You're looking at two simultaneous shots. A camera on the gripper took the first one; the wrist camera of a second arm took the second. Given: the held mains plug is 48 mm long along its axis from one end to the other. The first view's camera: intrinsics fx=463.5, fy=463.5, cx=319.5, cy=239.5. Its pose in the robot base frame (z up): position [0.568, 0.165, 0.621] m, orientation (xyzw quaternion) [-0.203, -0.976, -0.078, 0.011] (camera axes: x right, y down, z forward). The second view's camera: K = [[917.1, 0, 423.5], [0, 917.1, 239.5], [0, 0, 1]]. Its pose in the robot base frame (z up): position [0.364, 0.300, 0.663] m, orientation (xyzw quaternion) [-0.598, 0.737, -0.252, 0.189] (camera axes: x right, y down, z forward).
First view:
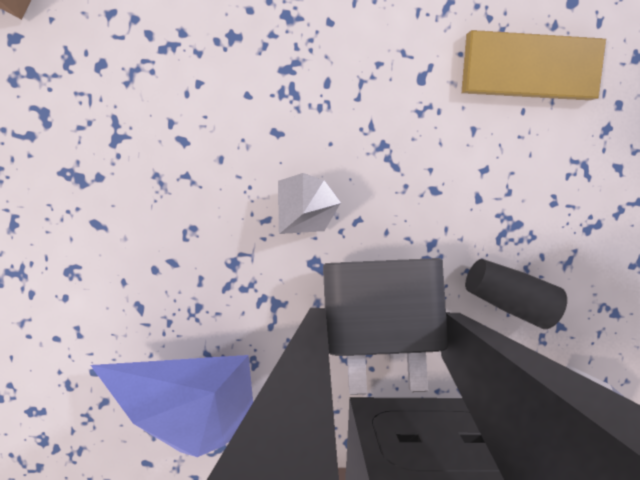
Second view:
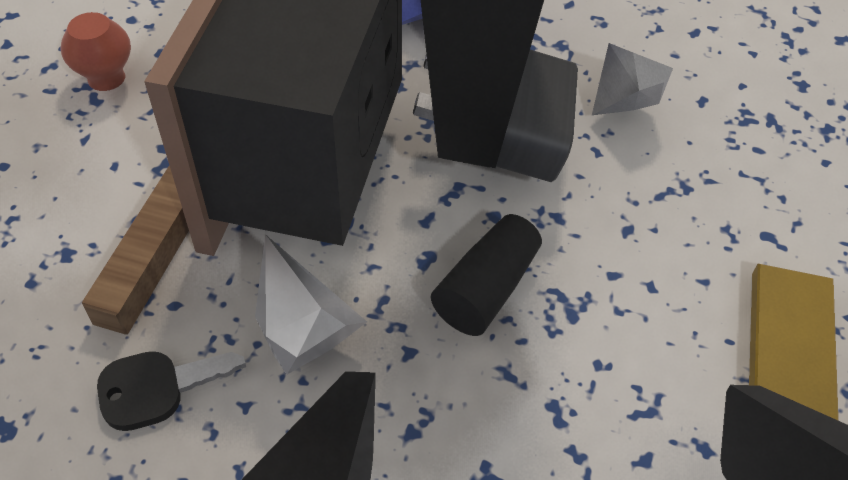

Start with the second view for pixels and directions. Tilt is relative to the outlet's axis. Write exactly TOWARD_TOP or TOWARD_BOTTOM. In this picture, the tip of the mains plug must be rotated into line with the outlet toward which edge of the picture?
TOWARD_BOTTOM
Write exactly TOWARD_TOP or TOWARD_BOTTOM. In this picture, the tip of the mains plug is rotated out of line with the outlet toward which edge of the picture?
TOWARD_TOP
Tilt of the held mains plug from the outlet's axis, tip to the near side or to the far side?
Near side
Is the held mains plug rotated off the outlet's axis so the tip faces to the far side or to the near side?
Near side
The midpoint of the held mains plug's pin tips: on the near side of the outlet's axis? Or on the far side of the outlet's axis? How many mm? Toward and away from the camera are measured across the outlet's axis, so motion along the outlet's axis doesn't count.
Far side, 21.3 mm
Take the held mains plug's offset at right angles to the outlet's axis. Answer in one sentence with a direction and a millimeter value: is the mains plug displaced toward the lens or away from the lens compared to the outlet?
It is displaced 21.3 mm away from the lens.
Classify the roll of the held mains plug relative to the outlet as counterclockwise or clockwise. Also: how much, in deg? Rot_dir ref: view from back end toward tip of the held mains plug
Clockwise, 3.0°
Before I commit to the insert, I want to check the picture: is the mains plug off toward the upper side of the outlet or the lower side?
It's off toward the upper side in the picture.
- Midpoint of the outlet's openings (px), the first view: (441, 437)
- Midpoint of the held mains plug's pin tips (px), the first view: (388, 392)
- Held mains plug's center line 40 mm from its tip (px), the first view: (382, 281)
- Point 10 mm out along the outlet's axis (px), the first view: (443, 409)
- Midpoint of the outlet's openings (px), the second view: (379, 74)
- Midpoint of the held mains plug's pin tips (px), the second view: (420, 79)
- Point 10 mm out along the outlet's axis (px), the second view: (412, 80)
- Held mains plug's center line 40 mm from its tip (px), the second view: (542, 115)
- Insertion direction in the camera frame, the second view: [-0.97, -0.19, 0.12]
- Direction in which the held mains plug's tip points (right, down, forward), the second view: [-0.96, -0.27, -0.10]
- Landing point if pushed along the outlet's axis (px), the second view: (392, 74)
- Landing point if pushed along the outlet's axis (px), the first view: (386, 415)
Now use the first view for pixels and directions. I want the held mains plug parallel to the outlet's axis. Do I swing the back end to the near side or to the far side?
Near side
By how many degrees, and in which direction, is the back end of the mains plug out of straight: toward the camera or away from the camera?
11.0°, away from the camera
